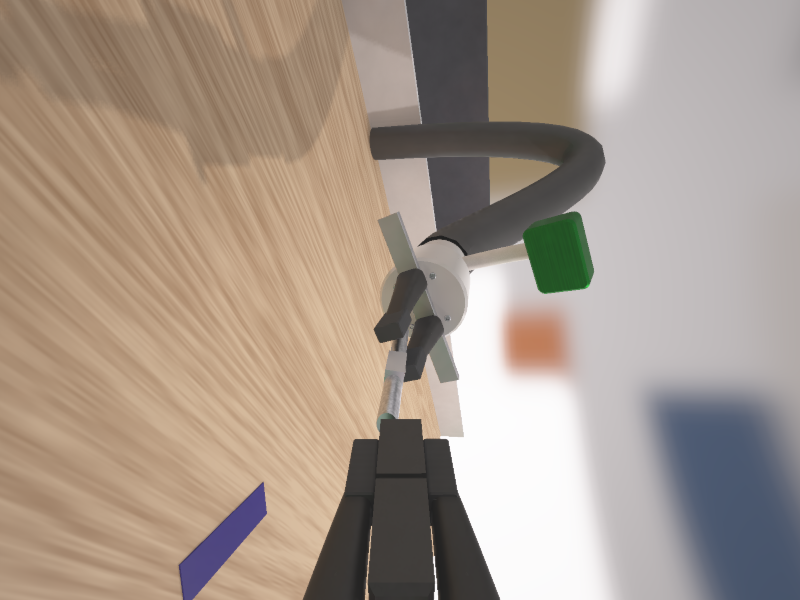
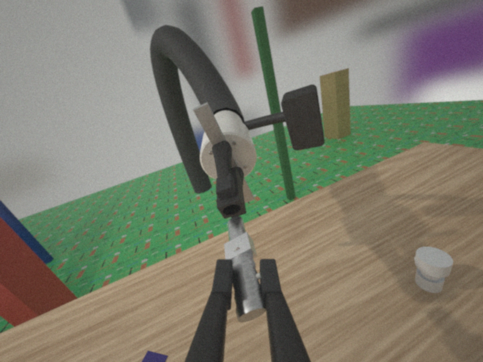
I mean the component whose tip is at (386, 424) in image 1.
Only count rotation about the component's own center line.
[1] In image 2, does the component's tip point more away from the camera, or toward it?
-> away
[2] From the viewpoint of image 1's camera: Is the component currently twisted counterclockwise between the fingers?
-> no
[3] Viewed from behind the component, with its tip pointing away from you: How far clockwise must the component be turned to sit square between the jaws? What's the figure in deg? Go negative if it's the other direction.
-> 28.5
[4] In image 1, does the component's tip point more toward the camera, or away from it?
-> toward
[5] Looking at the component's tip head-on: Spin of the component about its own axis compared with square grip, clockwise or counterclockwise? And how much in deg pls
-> clockwise, 28.5 deg
